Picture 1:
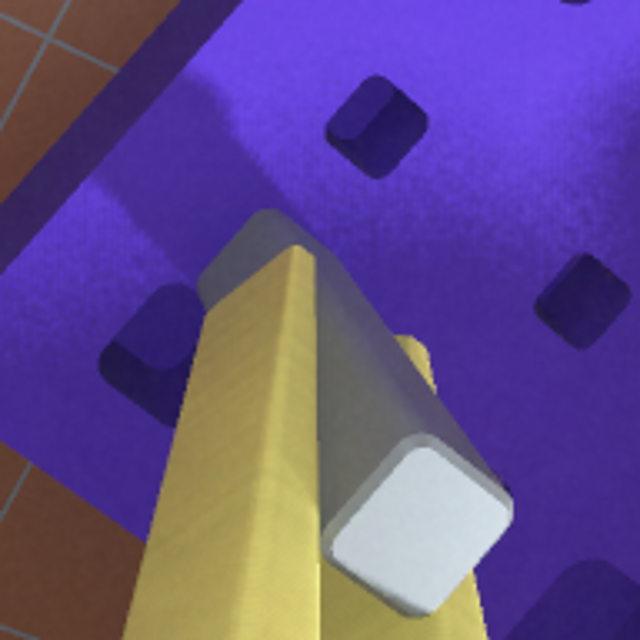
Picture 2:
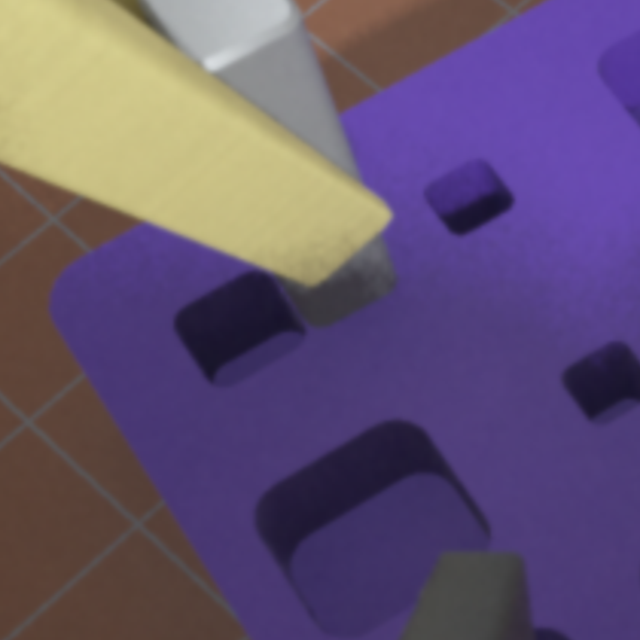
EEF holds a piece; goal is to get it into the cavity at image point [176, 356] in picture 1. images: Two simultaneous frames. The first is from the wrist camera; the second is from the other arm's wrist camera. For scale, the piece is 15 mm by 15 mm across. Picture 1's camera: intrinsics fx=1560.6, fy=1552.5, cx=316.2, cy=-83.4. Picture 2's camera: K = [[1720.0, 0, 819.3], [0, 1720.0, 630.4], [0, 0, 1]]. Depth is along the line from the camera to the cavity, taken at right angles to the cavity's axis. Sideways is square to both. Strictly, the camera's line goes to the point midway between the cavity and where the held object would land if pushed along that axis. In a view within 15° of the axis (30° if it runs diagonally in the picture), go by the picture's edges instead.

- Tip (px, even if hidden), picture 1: (267, 275)
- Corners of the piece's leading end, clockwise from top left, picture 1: (265, 206), (337, 265), (270, 342), (195, 285)
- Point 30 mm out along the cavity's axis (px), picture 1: (209, 473)
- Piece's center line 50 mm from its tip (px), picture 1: (389, 477)
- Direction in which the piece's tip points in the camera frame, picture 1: [-0.27, -0.18, 0.95]
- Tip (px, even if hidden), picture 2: (335, 275)
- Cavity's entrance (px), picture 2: (239, 327)
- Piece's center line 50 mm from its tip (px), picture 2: (240, 55)
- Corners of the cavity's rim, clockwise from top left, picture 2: (165, 316), (261, 262), (314, 339), (216, 395)
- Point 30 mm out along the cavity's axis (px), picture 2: (163, 206)
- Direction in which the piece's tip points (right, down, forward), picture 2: [-0.04, 0.33, 0.94]
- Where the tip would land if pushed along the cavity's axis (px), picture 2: (338, 281)
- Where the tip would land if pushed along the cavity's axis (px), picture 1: (265, 270)
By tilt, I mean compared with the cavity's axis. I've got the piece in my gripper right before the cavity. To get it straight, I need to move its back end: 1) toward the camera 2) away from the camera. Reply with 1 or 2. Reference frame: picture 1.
1
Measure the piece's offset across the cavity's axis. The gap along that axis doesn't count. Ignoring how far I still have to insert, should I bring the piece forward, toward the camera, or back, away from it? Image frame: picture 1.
I should bring it back.
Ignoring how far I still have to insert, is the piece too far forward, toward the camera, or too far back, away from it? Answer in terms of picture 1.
It's too far forward.
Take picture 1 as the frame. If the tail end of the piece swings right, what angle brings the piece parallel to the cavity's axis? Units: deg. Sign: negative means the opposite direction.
-3
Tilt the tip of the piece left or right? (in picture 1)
Right
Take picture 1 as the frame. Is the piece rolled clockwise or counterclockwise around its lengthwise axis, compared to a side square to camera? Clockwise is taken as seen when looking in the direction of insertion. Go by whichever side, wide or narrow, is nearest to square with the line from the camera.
Counterclockwise
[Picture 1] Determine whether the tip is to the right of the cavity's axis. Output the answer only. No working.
Yes
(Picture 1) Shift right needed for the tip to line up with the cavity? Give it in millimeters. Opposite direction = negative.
-14
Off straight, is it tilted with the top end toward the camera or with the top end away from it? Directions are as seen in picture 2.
Top toward
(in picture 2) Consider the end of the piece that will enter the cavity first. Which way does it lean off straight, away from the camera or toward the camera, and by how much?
Away from the camera, 3°
